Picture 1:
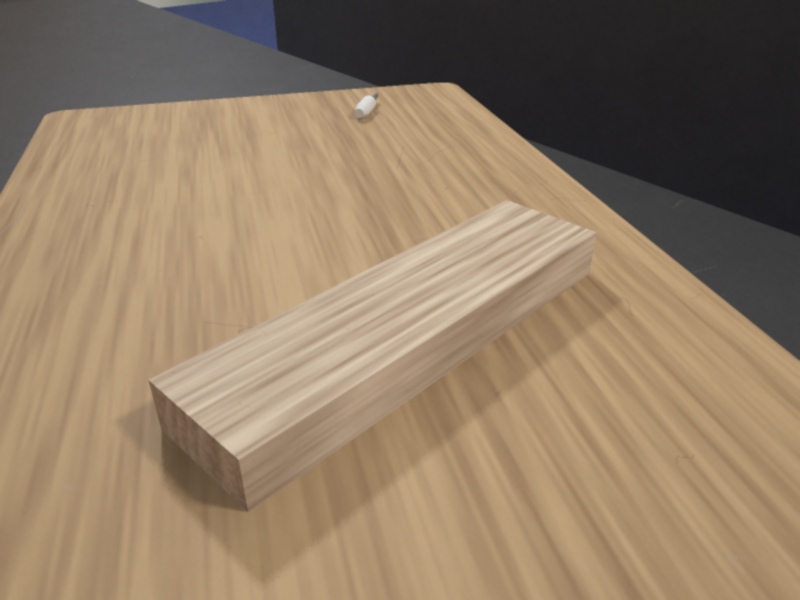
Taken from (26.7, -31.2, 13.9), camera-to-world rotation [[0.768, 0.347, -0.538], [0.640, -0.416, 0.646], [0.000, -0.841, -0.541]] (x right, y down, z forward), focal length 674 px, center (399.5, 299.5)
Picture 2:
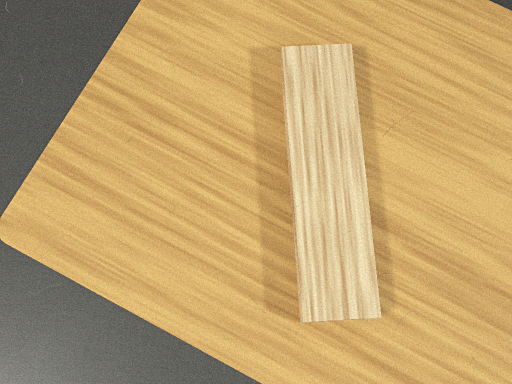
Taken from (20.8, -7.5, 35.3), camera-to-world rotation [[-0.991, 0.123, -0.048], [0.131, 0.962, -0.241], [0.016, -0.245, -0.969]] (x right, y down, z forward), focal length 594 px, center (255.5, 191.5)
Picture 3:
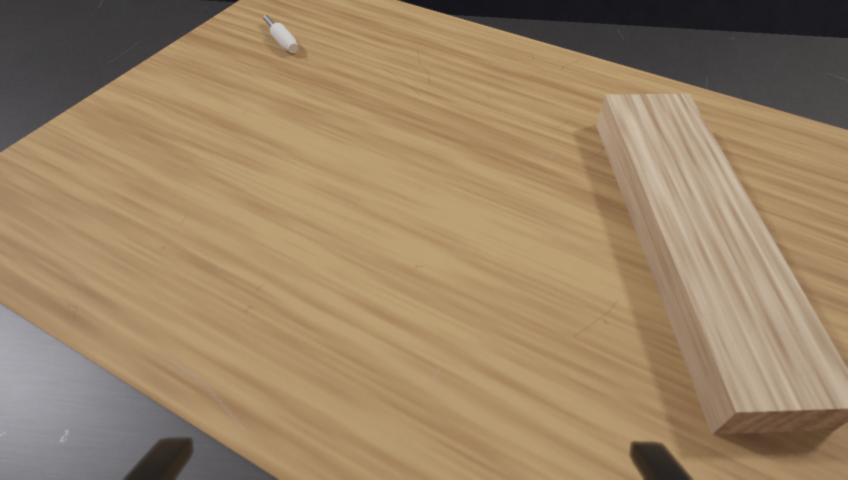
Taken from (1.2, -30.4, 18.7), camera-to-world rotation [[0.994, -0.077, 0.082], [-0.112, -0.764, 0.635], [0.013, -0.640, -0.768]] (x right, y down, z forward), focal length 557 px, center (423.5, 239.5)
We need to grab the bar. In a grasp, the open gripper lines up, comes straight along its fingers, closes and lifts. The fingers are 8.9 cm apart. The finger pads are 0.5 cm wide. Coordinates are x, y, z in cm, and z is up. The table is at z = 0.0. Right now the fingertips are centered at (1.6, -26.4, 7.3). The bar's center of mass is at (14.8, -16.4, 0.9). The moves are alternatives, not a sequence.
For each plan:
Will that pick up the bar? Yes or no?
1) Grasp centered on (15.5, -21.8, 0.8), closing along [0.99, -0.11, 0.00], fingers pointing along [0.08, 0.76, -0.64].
Yes
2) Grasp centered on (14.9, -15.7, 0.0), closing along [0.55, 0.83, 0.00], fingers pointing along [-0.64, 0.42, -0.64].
No
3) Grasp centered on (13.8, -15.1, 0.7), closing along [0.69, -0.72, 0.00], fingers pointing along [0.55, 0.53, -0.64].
No
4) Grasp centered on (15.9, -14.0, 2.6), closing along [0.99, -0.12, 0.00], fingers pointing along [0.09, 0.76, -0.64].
No
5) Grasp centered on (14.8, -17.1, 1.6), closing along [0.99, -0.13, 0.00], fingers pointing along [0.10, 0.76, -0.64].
Yes
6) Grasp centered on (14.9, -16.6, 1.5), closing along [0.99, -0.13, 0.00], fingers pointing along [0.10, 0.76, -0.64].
Yes
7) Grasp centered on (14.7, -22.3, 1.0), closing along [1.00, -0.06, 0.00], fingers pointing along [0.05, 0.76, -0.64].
Yes
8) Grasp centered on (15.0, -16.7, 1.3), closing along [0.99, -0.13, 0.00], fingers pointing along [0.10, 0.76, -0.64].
Yes
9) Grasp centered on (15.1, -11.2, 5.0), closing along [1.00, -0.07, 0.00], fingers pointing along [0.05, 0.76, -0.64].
No
